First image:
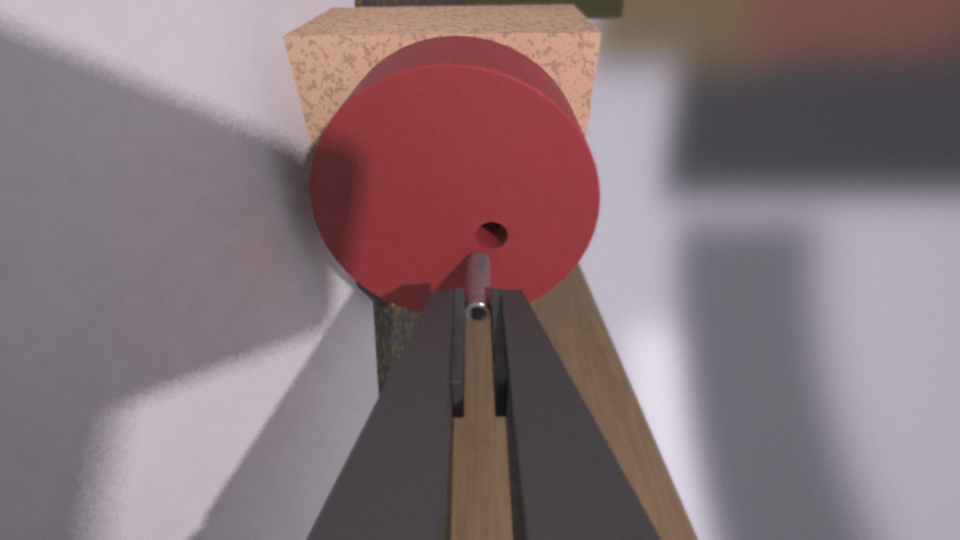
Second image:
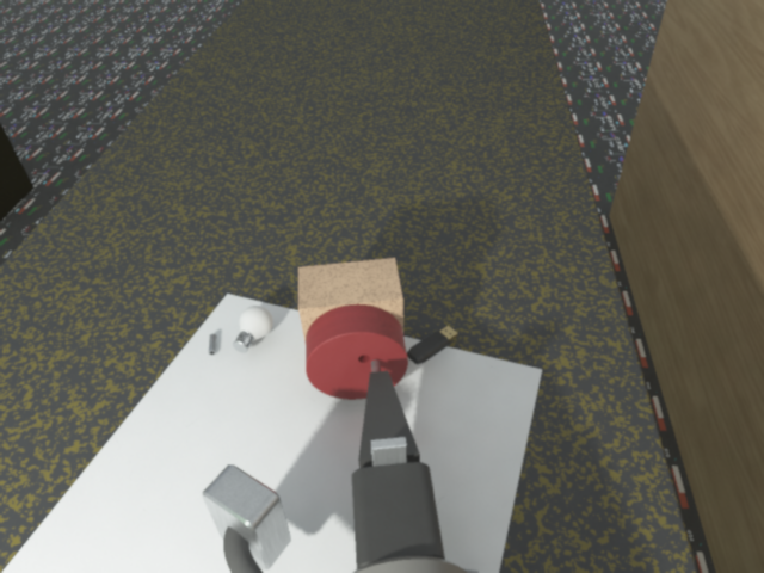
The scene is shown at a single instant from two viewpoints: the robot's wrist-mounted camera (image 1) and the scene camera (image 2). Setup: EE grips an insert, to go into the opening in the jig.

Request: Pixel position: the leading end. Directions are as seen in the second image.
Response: (375, 362)
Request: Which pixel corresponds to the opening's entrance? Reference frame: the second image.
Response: (364, 358)
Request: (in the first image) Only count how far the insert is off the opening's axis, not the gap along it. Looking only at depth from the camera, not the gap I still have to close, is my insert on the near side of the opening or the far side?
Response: It's on the far side.
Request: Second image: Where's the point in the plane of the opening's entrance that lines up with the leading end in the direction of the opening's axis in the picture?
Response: (375, 361)
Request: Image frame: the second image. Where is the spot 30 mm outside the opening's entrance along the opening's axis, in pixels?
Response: (367, 391)
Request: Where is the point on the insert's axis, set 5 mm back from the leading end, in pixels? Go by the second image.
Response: (376, 368)
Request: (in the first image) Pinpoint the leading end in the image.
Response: (478, 262)
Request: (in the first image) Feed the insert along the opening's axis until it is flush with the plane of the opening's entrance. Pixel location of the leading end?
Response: (478, 258)
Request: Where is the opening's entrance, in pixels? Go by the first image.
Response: (491, 235)
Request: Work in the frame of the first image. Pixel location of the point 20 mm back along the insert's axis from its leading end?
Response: (477, 312)
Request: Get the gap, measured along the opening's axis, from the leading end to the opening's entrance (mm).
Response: 1.8 mm
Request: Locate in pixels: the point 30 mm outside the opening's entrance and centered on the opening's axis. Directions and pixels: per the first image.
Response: (492, 312)
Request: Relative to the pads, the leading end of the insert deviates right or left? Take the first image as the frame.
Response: Right
